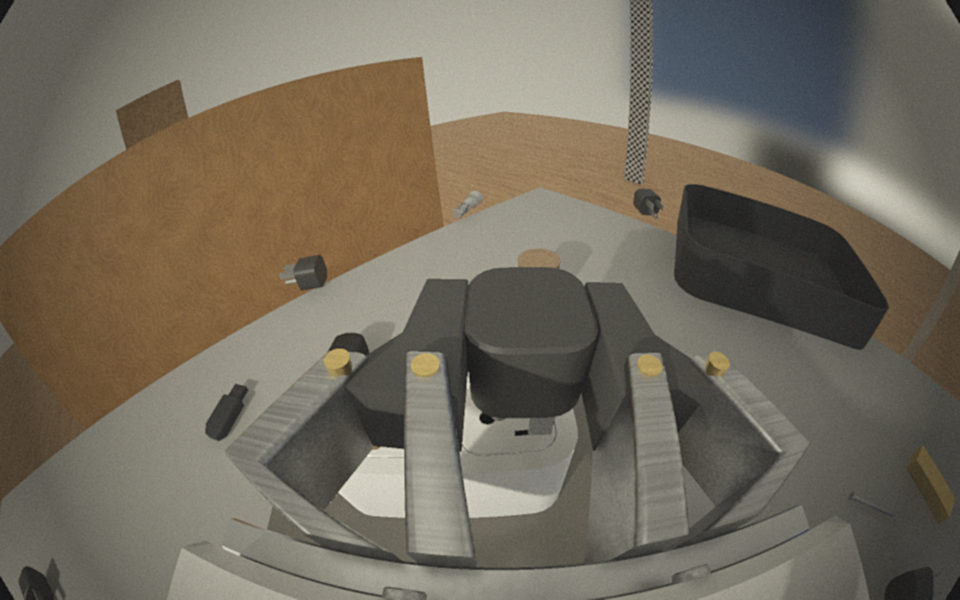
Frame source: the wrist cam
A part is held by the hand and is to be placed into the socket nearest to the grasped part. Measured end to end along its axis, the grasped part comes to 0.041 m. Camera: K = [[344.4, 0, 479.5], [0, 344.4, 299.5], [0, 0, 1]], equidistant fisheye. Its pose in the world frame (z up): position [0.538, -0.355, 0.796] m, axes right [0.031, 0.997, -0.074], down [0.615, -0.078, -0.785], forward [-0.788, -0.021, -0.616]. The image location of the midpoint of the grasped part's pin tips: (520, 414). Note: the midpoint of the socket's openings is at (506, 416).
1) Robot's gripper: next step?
Swing the part's rear end 2 degrees left, pivoting on its bottom. Twist it 4 degrees counterclockwise, as seen from its rear end. Move the part 3.9 mm left and 2.9 mm away from the camera. Then slide it straight in.

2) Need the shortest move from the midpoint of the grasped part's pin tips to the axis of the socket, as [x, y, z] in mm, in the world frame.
[-3.2, -3.7, 0.0]

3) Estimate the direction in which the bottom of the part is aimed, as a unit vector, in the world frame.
[0.00, -0.04, -1.00]

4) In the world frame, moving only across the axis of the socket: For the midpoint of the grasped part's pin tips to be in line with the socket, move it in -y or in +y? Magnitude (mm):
-y, 3.7 mm

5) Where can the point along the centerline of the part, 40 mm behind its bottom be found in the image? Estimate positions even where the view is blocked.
(529, 305)

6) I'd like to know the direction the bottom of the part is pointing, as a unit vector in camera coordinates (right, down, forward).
[0.04, 0.79, 0.61]

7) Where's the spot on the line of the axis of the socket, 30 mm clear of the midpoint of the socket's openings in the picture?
(504, 348)

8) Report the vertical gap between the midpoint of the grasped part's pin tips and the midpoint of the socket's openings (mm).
5.1 mm

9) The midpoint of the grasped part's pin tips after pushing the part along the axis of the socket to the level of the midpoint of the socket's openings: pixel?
(519, 423)

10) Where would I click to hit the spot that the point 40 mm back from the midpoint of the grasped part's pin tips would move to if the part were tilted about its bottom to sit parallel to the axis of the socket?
(521, 306)
